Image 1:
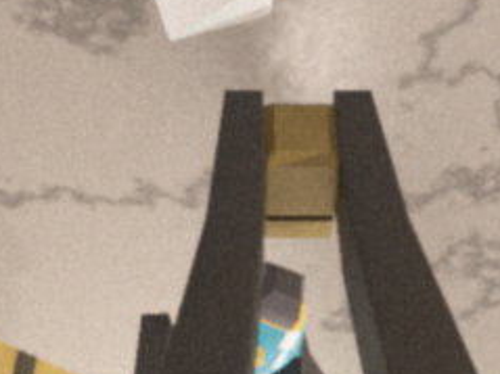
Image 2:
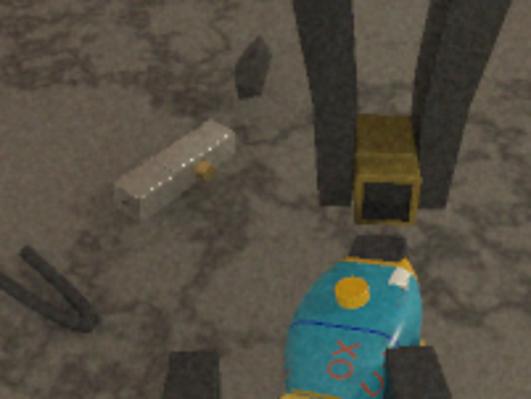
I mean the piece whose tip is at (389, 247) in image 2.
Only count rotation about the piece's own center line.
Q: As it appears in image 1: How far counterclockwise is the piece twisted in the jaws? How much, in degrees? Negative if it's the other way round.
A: -11

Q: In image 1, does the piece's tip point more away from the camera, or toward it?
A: Toward

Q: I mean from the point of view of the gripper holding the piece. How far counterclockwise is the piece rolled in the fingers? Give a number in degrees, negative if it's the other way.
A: 11
